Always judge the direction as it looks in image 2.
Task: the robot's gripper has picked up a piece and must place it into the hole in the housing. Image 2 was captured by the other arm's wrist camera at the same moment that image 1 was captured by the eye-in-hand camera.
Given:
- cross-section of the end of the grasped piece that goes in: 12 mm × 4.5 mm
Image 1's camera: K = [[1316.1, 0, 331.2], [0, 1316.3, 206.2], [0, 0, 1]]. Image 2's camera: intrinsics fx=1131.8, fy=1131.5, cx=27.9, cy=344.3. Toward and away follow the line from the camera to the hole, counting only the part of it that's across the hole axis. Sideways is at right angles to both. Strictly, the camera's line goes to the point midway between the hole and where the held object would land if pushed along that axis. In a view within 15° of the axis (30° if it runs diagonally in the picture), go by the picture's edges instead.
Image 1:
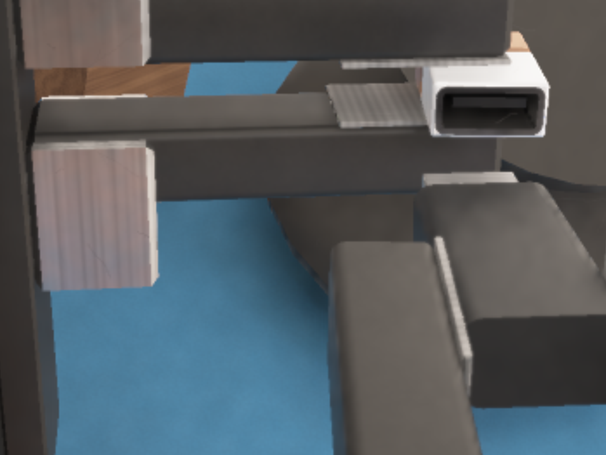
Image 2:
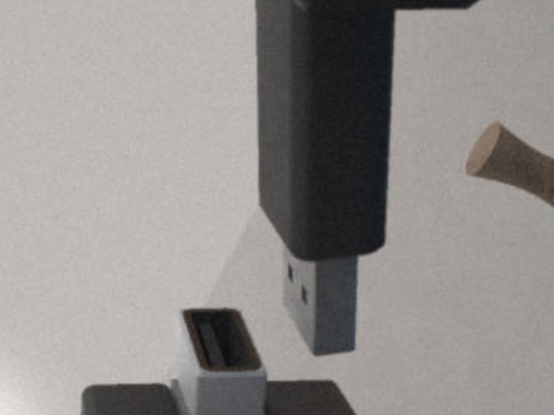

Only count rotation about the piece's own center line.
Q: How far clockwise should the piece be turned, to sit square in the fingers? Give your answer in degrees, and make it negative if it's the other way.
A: 1.9
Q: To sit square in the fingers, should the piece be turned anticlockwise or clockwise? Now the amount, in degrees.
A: 1.9 degrees clockwise
